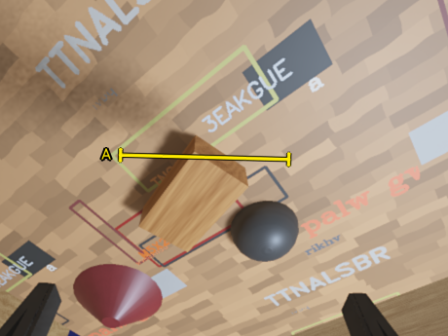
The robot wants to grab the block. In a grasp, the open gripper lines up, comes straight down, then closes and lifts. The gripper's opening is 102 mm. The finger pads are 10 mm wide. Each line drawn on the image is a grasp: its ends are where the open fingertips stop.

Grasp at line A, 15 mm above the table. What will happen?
It slips out as the fingers close.
